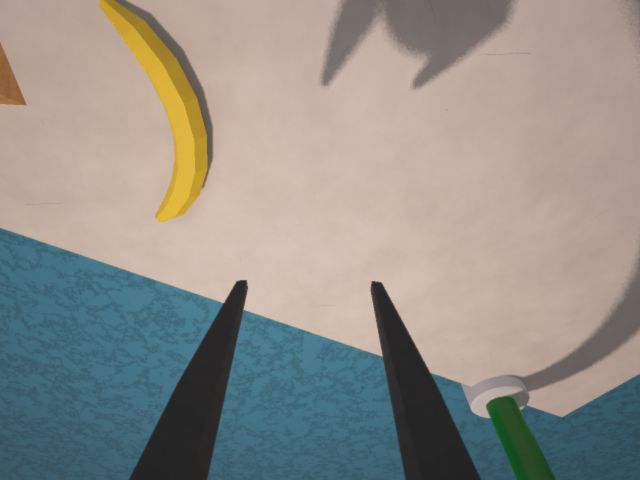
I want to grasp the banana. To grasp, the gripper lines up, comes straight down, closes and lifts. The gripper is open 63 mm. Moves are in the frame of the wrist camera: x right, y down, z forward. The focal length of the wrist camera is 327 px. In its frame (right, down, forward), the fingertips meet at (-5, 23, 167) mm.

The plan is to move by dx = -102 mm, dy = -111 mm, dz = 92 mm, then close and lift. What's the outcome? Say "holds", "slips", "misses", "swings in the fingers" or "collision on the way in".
misses

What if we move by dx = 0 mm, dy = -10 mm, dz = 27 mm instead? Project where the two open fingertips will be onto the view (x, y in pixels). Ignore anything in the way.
(257, 261) and (363, 262)

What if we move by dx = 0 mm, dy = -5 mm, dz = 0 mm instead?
(247, 273) and (371, 275)

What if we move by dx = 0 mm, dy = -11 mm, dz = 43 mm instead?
(261, 257) and (360, 258)

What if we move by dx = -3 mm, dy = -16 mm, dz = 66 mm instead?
(264, 249) and (352, 250)

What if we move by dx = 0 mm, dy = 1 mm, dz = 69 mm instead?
(268, 272) and (356, 273)

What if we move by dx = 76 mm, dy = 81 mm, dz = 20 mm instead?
(389, 422) and (498, 421)

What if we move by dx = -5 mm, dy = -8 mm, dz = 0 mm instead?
(236, 267) and (360, 269)

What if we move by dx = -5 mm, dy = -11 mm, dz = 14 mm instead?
(243, 260) and (357, 261)
